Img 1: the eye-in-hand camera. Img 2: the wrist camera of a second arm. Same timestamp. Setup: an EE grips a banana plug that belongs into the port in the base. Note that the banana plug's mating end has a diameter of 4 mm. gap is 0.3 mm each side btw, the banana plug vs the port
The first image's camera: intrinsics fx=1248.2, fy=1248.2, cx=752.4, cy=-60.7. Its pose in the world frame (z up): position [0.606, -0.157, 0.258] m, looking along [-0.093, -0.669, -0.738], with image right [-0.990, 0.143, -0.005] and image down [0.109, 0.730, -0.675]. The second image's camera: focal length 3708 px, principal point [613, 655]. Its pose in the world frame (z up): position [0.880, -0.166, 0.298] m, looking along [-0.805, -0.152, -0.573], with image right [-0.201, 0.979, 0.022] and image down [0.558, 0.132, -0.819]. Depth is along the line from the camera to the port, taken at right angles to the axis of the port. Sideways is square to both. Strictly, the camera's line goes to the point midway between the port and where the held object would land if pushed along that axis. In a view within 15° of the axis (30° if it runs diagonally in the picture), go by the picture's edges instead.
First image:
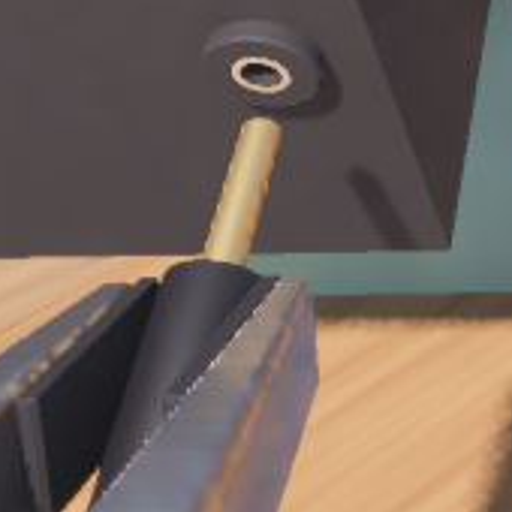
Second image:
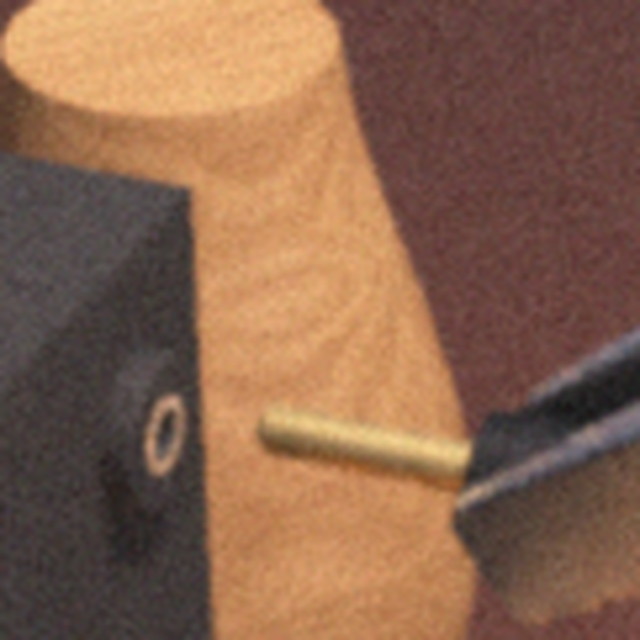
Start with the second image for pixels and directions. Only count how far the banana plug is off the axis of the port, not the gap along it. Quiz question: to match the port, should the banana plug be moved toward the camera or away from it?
Toward it
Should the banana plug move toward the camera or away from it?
toward
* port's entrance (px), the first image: [261, 75]
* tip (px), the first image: [263, 125]
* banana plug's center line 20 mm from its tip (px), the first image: [211, 303]
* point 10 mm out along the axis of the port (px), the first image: [237, 153]
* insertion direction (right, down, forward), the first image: [-0.02, -0.74, 0.68]
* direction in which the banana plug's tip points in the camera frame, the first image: [-0.02, -0.74, 0.67]
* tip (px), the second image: [263, 427]
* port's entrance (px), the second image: [165, 435]
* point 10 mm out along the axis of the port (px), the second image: [285, 459]
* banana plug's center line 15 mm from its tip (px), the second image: [446, 464]
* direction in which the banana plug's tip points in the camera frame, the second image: [-0.95, -0.20, 0.25]
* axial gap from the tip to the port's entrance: 0.0072 m
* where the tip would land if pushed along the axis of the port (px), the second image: [177, 409]
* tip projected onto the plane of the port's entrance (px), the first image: [280, 69]
